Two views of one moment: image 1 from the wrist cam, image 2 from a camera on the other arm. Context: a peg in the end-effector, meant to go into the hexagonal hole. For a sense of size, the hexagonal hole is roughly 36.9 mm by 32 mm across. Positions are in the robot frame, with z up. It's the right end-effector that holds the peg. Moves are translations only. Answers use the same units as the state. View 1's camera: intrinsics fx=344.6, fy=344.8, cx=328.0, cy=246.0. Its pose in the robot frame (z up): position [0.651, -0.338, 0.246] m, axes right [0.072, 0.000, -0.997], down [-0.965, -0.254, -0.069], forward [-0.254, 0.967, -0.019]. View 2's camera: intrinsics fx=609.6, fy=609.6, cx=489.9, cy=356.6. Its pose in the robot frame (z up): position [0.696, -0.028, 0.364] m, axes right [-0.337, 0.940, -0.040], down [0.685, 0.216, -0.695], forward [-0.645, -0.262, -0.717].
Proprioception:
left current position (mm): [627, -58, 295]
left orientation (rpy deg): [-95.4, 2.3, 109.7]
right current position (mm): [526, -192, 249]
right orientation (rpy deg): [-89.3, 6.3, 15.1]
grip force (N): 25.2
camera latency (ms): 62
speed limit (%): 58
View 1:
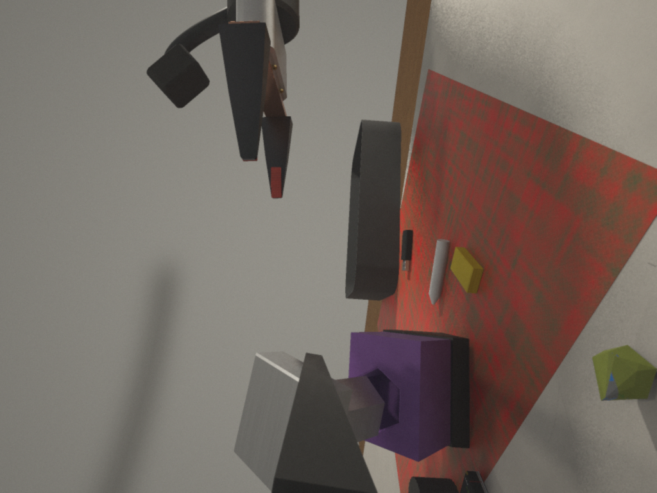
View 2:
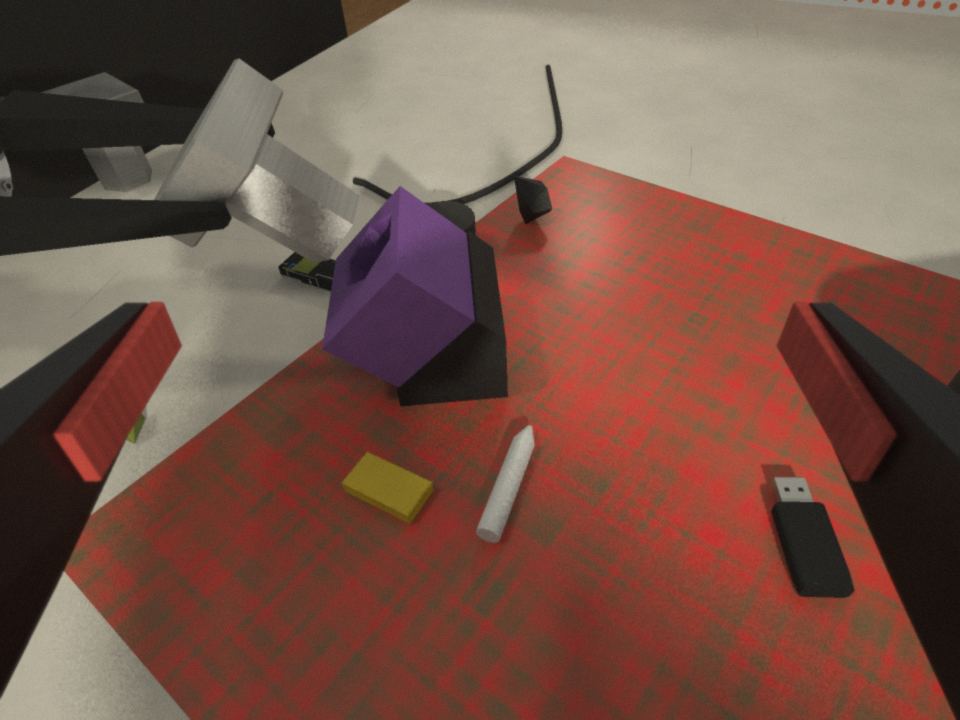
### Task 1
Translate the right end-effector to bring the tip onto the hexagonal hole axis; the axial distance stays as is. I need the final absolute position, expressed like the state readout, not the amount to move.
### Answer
[527, -191, 249]
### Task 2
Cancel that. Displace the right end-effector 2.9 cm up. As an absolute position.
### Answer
[526, -192, 278]
